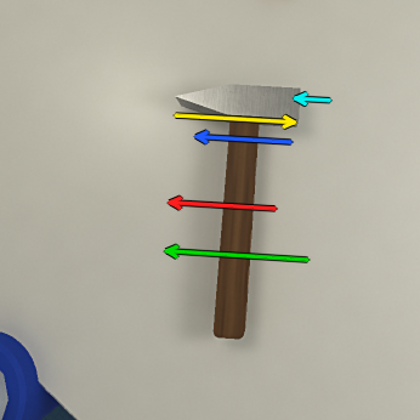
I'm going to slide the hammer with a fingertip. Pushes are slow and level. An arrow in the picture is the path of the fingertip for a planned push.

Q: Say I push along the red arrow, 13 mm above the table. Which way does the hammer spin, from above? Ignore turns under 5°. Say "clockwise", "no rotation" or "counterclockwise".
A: clockwise
